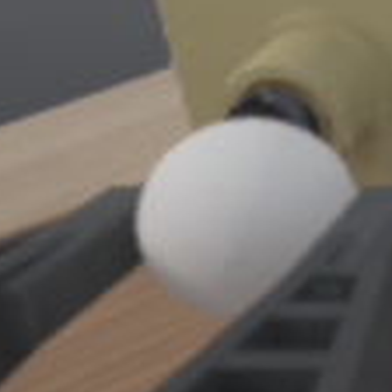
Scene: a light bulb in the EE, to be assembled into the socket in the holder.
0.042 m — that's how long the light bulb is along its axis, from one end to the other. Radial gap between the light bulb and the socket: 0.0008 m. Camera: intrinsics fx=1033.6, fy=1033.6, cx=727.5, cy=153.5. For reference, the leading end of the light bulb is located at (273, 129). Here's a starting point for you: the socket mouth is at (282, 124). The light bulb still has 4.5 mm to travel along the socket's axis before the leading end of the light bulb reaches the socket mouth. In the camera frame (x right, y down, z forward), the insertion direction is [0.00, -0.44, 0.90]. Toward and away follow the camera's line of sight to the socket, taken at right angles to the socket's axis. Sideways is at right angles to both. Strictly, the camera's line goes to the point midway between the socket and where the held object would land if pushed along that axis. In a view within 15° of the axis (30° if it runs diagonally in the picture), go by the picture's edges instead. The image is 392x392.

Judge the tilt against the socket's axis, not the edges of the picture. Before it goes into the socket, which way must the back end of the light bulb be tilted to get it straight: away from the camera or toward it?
The back end must be tilted 14° away from the camera.
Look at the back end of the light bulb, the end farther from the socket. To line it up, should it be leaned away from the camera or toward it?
Away
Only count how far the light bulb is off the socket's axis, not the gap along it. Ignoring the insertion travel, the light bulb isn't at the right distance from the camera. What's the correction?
Move it farther from the camera.
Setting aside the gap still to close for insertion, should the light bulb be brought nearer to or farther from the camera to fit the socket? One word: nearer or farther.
farther
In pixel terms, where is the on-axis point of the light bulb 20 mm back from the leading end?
(261, 186)
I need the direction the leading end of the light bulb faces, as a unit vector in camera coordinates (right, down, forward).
[-0.30, -0.40, 0.87]
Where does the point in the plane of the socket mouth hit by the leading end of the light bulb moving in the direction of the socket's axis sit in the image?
(285, 117)
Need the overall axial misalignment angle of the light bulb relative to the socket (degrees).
17
